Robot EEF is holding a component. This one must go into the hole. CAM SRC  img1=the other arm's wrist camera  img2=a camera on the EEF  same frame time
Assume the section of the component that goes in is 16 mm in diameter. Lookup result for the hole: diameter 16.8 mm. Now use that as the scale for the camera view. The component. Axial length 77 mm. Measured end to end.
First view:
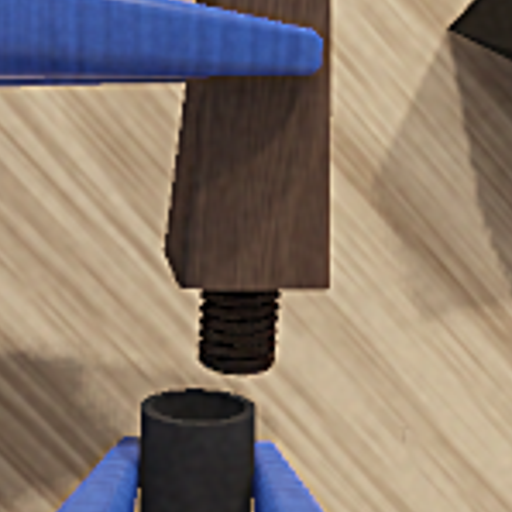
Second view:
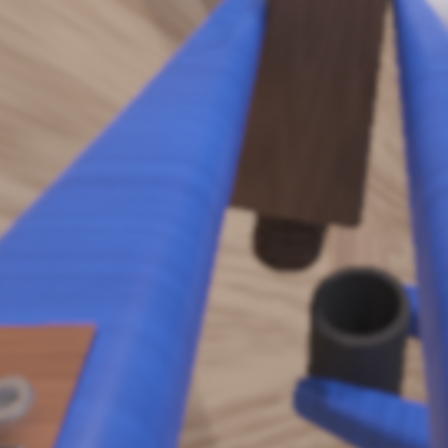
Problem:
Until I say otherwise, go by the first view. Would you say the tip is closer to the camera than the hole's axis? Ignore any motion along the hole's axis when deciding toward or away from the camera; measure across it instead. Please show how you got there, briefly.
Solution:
The first view: tip at (235, 361), hole at (199, 405)
The second view: tip at (287, 248), hole at (360, 302)
Let g be the gap along the axis, d the offset away from the first view's camera, and s the offset to the right in the first view
s ≈ 6.6 mm
In the first view it looks 9.0 mm out along the axis: 0.95 g + 0.31 d - 0.01 s = 9.0
In the second view it looks -16.5 mm across the axis (right is positive): -0.98 d + 0.21 s = -16.5
Solving: g = 3.6 mm, d = 18.3 mm
Answer: No

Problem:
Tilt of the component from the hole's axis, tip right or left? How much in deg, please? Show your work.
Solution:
Tip at (235, 361)
50 mm back along its center line: (254, 106)
If it were straight, that would be at (246, 105)
The difference has a component of 6.5 px right
At about 5.41 px/mm, that's 6.5 / 5.41 = 1.2 mm
Its tail end leans asin(1.2 / 50) = 1° that way, so its tip points left
Answer: 1 deg left

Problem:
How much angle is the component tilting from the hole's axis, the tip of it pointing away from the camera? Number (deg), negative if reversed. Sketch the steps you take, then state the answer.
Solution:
If it were straight, the component would be seen about 75° from end-on
It's seen about 69° from end-on
Its tail end leans 75 - 69 = 6° closer to the camera, so its tip points farther from the camera
Answer: 6

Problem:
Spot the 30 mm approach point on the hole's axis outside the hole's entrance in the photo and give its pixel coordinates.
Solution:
(204, 239)

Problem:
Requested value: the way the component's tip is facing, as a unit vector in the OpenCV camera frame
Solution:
[-0.08, 0.95, 0.31]

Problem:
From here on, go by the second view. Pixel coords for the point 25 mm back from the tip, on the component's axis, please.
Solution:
(305, 149)

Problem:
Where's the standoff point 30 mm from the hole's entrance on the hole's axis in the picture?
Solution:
(369, 178)

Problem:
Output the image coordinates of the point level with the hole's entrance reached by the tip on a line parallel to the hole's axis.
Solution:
(286, 261)

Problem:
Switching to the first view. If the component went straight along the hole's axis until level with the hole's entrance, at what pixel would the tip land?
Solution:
(234, 378)
